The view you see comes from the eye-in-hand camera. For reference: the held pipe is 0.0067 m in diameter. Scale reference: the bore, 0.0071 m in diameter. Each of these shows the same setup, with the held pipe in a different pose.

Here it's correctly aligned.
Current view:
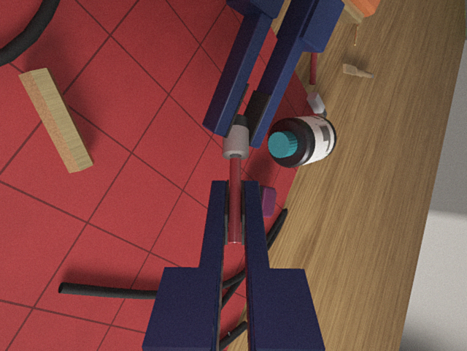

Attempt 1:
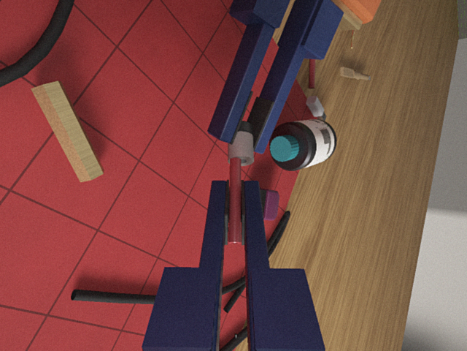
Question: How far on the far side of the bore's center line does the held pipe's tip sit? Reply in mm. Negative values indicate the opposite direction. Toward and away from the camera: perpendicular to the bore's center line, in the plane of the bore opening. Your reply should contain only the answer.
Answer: -4.9
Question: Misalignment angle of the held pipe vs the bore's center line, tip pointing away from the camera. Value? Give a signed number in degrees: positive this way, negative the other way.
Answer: 0
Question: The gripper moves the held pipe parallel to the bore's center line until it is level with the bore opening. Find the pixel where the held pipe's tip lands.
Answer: (235, 158)

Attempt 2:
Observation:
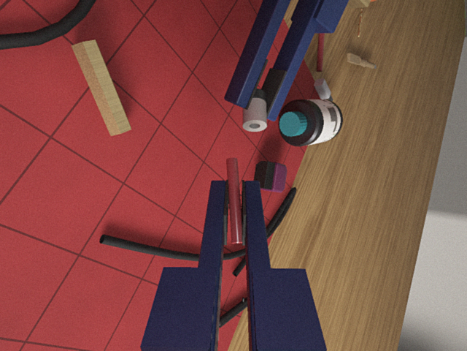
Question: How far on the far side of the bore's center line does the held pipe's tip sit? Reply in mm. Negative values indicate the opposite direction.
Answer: -11.4
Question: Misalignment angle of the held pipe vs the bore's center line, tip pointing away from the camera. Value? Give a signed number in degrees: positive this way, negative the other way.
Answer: -1
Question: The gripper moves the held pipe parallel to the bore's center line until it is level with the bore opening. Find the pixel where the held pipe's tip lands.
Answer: (232, 117)

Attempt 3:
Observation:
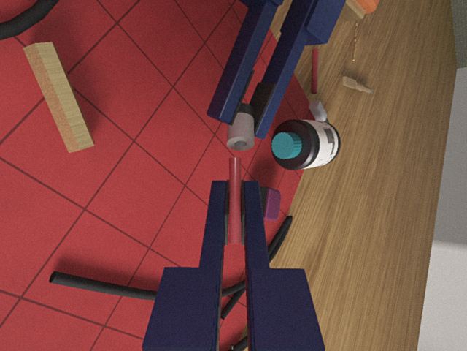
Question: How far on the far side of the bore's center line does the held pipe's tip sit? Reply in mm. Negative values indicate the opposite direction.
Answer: 0.7
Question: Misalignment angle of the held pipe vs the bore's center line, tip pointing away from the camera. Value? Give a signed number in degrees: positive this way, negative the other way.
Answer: -25
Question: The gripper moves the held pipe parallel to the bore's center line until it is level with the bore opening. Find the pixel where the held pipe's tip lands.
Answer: (235, 144)

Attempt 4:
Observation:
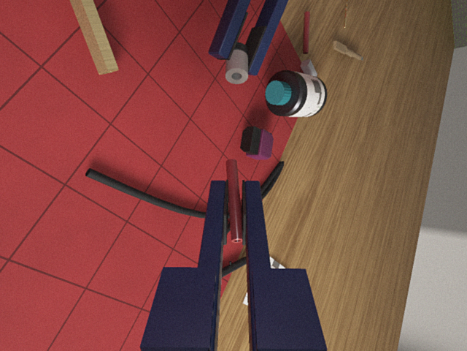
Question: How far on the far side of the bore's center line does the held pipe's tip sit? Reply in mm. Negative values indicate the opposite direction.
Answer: -2.4
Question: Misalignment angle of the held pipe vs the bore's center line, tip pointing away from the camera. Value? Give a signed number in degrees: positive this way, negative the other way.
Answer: 6
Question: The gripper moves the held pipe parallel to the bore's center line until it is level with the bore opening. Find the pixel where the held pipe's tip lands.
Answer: (232, 73)

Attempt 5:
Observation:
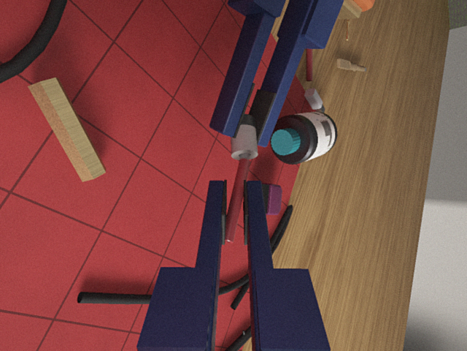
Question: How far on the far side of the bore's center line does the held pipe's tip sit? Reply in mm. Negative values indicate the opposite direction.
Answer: 0.0
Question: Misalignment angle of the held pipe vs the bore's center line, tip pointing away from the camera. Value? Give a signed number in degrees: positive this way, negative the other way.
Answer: 3
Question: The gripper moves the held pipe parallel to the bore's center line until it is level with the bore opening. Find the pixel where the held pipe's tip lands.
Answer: (244, 155)

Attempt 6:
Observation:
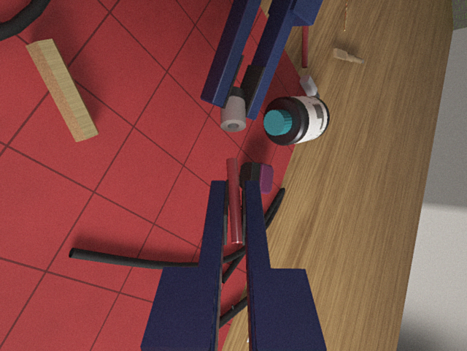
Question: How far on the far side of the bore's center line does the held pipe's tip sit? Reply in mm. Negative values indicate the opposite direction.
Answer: -1.4
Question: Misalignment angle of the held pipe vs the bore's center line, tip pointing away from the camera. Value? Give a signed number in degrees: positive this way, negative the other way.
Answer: 0
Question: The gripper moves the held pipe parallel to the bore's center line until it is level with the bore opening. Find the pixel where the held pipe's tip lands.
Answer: (230, 125)

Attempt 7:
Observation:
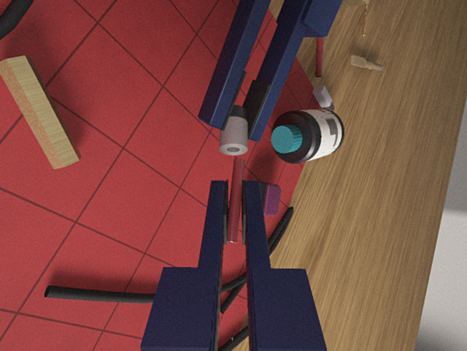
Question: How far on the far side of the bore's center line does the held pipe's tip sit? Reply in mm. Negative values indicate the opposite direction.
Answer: 12.0
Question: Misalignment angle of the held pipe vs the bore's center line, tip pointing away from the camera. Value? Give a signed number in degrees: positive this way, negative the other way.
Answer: 0
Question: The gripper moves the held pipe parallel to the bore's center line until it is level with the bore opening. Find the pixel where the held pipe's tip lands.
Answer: (239, 158)
